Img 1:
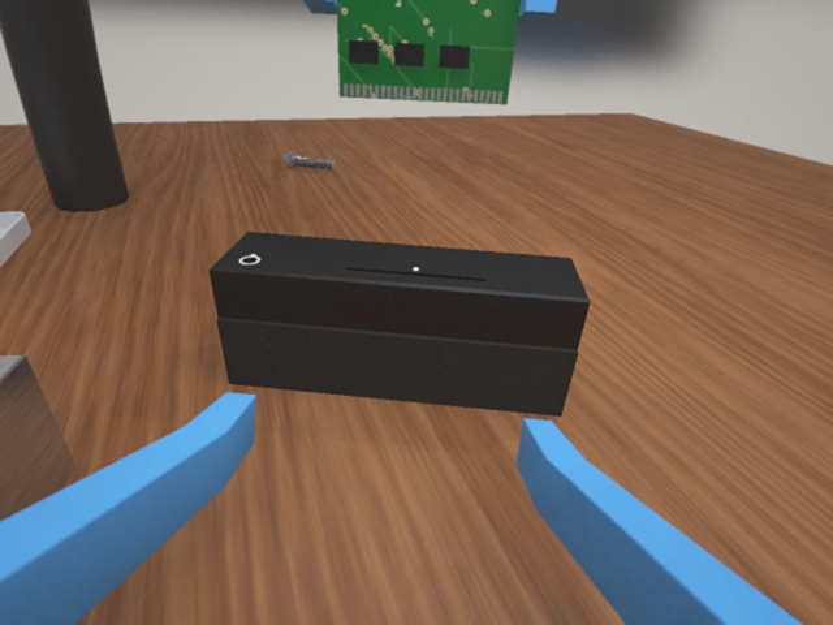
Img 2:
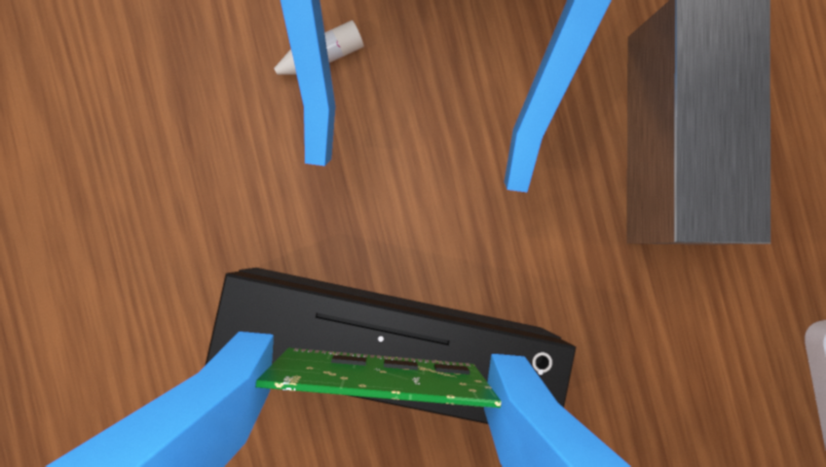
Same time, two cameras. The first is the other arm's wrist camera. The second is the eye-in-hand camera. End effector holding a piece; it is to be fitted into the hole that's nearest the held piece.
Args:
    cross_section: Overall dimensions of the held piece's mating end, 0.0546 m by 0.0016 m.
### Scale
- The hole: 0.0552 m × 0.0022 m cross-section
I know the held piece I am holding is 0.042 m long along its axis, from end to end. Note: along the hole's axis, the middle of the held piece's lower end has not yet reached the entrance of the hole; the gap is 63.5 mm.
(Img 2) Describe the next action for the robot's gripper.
Turn the piece 7° clockwise, as seen from its back end. Then slide it straight in.
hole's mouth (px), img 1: (414, 274)
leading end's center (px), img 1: (423, 100)
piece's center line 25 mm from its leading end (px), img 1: (428, 10)
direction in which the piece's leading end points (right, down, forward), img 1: [-0.05, 0.85, 0.52]
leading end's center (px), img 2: (381, 358)
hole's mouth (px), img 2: (382, 329)
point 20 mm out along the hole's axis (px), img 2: (382, 336)
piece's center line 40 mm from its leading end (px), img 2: (379, 391)
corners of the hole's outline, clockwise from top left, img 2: (316, 312), (449, 340), (448, 345), (315, 318)
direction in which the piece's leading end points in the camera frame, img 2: [-0.04, 0.03, 1.00]
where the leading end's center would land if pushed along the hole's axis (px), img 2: (382, 328)
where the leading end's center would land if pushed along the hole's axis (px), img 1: (414, 274)
